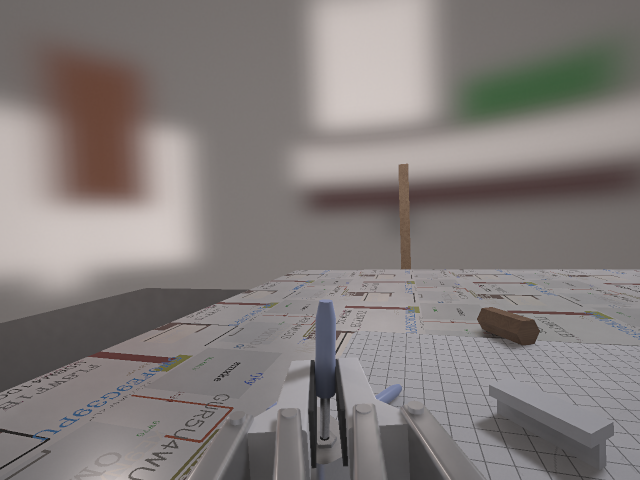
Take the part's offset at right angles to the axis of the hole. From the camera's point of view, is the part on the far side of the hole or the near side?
The near side

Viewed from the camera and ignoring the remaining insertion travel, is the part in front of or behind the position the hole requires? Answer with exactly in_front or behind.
in_front

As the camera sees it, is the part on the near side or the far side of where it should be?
the near side

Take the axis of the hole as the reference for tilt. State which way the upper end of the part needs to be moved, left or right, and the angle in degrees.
Left, 3 degrees

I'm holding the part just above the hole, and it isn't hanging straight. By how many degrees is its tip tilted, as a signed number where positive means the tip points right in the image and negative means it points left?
-3°
